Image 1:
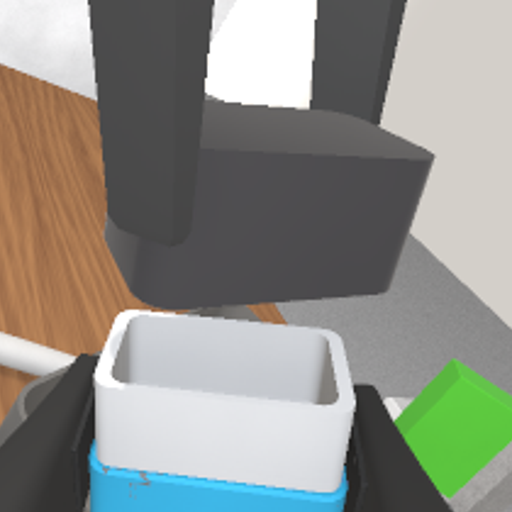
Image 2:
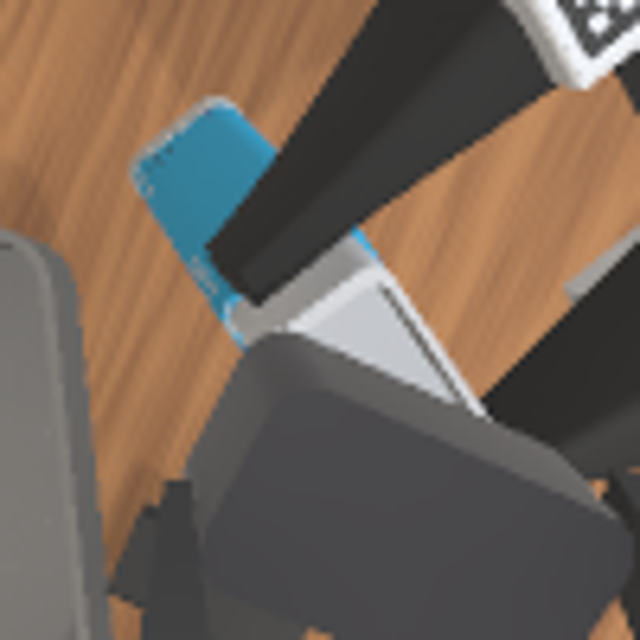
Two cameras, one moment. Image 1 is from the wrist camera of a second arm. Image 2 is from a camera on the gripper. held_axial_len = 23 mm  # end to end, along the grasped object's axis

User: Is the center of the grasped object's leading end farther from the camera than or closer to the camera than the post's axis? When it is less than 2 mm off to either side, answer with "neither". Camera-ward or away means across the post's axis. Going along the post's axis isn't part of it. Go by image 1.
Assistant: farther
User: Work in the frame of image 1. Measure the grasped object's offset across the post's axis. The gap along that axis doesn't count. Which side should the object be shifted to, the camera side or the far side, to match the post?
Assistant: The camera side, 6.5 mm.
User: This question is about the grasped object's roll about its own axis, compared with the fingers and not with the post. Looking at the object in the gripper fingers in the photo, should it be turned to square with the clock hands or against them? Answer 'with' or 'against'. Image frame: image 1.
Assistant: against
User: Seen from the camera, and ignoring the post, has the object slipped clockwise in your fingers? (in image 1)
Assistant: Yes
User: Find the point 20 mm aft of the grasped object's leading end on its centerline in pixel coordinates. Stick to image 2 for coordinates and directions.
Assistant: [412, 545]
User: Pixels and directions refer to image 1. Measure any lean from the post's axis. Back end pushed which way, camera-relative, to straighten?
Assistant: Toward the camera.
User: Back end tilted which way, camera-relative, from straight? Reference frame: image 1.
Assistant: Away from the camera.
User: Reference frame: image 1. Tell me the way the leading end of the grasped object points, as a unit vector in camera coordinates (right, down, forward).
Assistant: [-0.18, 0.93, 0.33]
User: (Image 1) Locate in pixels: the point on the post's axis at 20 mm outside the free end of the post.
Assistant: [233, 246]
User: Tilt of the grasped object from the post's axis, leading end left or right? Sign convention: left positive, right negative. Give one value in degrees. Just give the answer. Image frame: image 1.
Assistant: 7.4
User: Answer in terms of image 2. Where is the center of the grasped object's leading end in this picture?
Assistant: [375, 481]
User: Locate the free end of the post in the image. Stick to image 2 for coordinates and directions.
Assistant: [393, 417]
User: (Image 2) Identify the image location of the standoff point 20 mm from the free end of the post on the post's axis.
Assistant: [445, 483]
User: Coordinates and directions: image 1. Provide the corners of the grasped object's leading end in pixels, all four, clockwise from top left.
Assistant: [96, 225], [318, 223], [404, 293], [139, 314]
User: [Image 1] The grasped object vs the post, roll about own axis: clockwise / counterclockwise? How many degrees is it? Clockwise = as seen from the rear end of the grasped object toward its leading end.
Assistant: counterclockwise, 27.8°
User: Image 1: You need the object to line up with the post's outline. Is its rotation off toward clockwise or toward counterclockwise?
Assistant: It's off toward counterclockwise.
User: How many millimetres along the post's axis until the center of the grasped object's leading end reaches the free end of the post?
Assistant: 14.5 mm
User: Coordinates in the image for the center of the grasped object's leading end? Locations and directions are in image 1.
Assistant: [248, 259]
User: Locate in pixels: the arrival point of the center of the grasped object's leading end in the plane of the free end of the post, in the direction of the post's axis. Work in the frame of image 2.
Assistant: [342, 433]
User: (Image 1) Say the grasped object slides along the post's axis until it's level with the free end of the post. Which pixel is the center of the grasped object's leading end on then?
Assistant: [241, 332]
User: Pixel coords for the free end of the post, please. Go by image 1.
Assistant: [225, 355]
